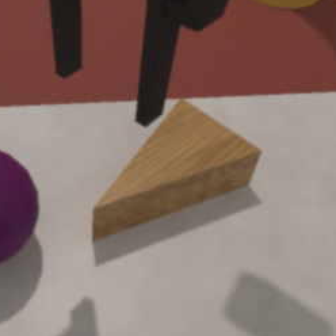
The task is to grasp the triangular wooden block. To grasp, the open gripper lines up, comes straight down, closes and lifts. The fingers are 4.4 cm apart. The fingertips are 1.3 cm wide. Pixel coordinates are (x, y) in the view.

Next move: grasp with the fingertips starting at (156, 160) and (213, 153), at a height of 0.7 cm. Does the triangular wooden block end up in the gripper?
No.
